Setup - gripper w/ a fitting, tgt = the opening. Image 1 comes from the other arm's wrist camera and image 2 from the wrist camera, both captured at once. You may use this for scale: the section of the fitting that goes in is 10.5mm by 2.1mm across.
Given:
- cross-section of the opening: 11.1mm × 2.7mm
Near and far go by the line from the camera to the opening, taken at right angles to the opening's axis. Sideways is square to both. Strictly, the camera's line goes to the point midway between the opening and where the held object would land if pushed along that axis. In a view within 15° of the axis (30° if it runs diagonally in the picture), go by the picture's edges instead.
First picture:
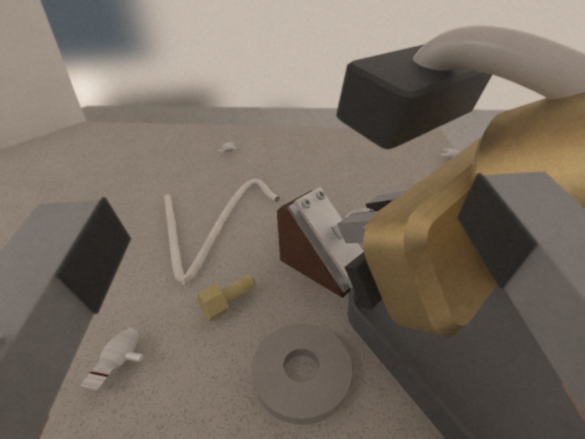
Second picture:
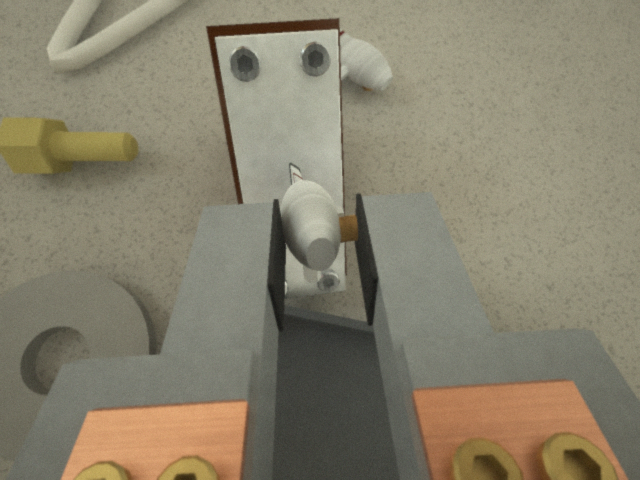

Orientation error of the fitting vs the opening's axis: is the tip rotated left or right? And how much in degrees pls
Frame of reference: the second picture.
left, 2 degrees

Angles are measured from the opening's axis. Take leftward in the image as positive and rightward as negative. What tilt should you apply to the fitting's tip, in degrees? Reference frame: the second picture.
-2°

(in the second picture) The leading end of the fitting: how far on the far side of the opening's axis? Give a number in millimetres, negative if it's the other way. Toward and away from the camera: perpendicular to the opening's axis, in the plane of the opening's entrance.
0.1

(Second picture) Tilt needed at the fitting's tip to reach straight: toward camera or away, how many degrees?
Away, 2°

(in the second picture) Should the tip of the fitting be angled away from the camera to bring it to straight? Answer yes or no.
yes
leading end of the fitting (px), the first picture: [336, 232]
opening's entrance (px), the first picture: [336, 232]
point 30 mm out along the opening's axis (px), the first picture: [365, 216]
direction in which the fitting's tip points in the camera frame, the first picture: [-0.52, 0.36, 0.77]
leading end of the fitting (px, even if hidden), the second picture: [296, 183]
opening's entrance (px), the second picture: [296, 183]
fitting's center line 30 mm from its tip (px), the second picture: [316, 241]
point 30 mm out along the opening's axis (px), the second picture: [310, 236]
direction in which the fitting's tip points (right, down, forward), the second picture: [-0.18, -0.48, 0.86]
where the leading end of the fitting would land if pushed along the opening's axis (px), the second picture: [296, 183]
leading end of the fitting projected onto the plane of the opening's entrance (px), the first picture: [336, 233]
